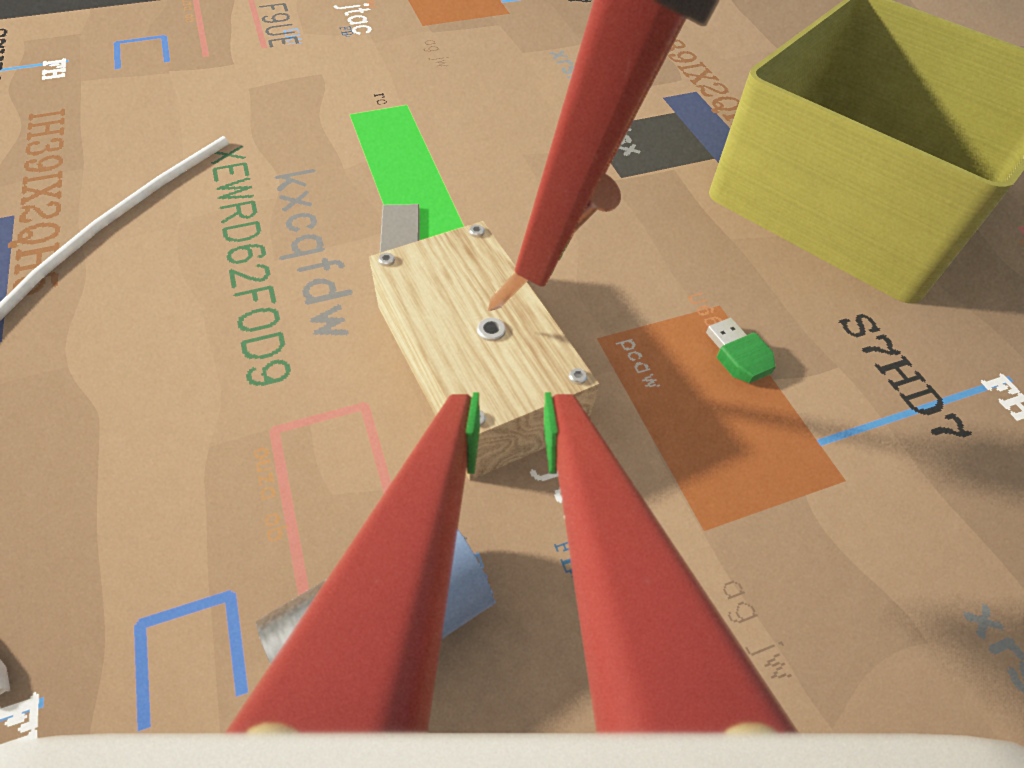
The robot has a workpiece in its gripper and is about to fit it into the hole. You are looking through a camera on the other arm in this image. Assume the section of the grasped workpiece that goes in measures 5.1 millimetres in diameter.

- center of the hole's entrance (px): x=491, y=327
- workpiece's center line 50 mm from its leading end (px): x=552, y=243
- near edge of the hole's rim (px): x=491, y=333
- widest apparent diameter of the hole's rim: 17 px
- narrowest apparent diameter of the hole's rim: 13 px
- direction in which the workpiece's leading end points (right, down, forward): [-0.41, 0.30, 0.86]
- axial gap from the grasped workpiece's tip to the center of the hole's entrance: 7 mm
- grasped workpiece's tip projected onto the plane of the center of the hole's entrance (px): x=488, y=323
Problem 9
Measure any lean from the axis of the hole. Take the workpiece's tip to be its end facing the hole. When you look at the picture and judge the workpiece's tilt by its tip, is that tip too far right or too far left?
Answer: The tip is too far left.
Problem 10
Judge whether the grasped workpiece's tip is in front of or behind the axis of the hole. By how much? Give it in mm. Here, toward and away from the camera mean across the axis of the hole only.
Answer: behind, 2 mm
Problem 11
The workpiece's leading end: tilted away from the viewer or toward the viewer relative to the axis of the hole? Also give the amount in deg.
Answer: away, 16°
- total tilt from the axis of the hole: 27°
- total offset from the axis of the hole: 2 mm
